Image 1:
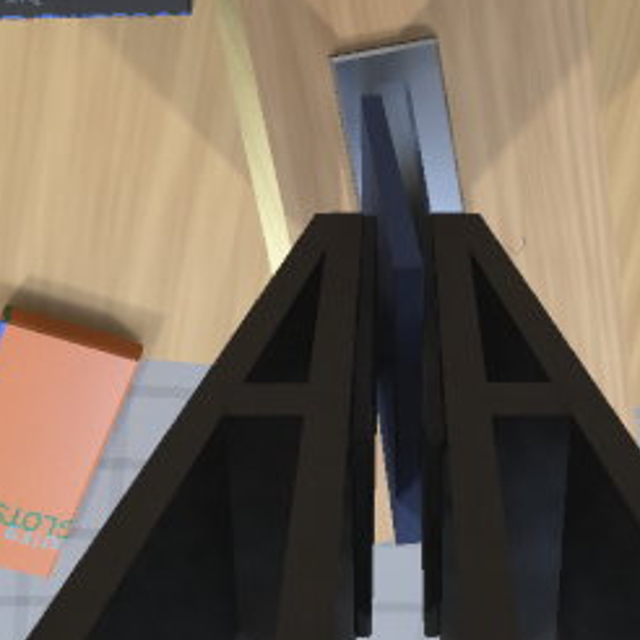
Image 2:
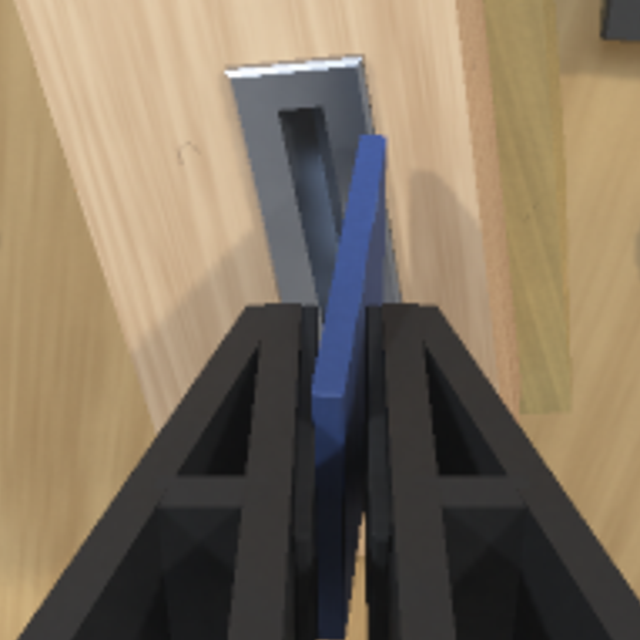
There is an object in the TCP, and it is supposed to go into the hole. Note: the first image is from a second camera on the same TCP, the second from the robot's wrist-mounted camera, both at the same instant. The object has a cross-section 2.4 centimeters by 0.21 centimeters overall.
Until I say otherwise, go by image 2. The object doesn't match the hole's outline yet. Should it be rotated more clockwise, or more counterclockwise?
It should be rotated more counterclockwise.

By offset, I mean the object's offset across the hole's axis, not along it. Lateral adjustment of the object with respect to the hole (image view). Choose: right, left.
Left

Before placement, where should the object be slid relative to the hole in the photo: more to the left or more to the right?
It should be slid more to the left.
